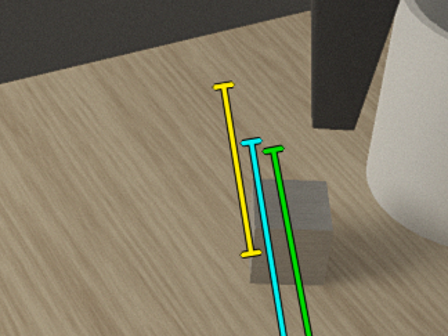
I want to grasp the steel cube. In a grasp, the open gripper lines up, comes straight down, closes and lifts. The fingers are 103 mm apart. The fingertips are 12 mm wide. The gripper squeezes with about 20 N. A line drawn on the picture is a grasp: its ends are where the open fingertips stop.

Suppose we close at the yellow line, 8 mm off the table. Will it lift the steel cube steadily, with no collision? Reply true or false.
false
